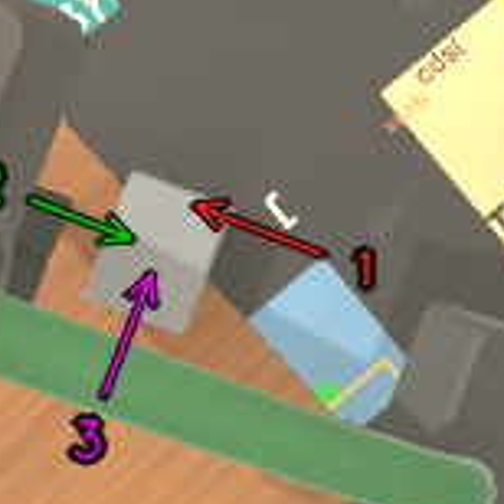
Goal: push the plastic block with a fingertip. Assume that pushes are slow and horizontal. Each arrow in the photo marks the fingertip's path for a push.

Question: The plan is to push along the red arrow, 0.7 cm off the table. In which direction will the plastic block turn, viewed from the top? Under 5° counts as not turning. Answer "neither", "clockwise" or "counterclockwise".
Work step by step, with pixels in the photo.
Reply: The push goes from (322, 254) to (197, 206).
In the photo, it goes mostly left.
The center of mass is at (159, 251).
The push's line passes above the center of mass.
Pushing left, above the center of mass, turns it counterclockwise.
Answer: counterclockwise
